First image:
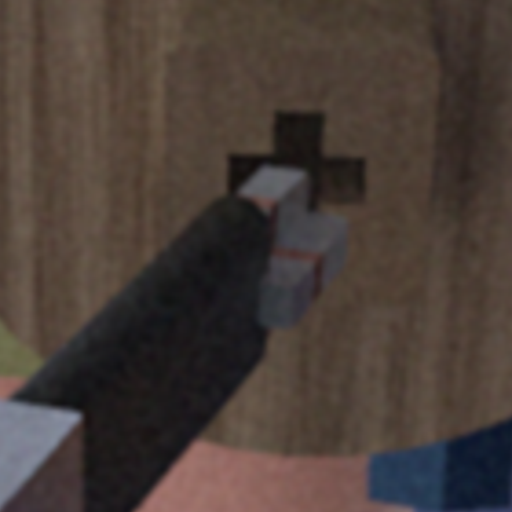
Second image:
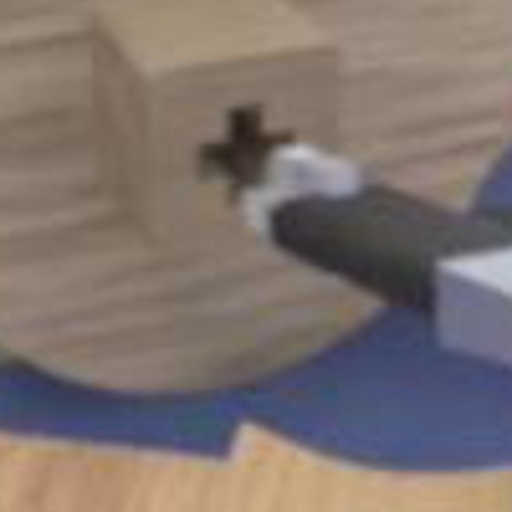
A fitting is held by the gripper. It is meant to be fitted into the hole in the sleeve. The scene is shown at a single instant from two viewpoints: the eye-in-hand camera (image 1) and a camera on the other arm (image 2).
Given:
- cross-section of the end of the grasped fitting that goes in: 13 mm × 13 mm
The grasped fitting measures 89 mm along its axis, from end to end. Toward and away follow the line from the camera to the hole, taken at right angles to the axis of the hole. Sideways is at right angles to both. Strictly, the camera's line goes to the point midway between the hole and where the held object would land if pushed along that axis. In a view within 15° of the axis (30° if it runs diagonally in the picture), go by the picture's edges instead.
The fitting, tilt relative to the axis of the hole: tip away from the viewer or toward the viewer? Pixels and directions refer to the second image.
Away

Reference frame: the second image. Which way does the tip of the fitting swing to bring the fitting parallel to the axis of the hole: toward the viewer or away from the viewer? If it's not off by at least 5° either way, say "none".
Toward

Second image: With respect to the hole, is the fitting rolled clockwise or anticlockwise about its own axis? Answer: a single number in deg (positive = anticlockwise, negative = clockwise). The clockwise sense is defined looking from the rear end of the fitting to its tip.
0
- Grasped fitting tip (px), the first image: (290, 225)
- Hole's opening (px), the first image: (296, 179)
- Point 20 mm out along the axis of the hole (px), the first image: (288, 251)
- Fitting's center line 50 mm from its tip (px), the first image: (90, 440)
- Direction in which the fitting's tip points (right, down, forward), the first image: [0.41, -0.50, 0.76]
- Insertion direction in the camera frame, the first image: [0.15, -0.53, 0.84]
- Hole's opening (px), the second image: (245, 155)
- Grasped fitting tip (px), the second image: (283, 197)
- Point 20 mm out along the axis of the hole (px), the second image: (305, 220)
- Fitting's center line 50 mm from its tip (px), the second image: (459, 270)
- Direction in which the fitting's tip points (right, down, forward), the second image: [-0.36, -0.37, 0.86]
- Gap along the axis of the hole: 13.1 mm
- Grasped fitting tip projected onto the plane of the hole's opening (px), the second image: (245, 155)
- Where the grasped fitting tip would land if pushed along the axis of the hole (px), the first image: (295, 179)
